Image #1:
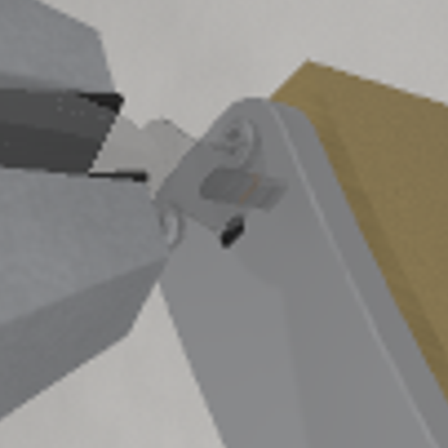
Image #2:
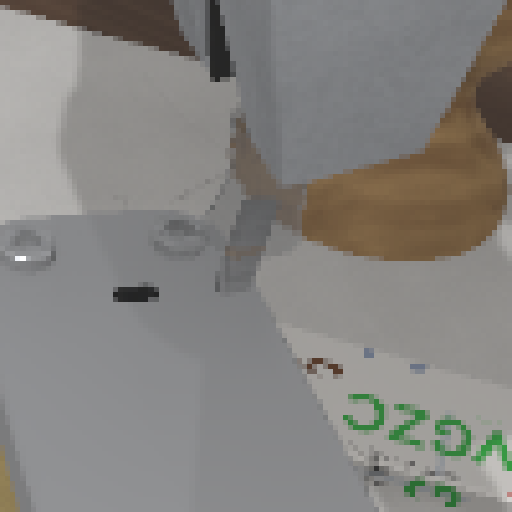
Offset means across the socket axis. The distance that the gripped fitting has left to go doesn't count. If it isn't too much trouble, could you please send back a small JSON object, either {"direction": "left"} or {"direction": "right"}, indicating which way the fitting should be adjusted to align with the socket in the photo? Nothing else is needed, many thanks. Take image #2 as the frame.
{"direction": "left"}
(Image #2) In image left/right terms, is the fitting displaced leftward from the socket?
No
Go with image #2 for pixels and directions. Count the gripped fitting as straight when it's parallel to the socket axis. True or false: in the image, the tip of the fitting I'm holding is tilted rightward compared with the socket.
False
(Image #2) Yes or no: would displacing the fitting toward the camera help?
Yes
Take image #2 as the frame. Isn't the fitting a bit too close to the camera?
No
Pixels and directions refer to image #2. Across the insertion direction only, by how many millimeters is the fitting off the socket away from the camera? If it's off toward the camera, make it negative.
+2 mm
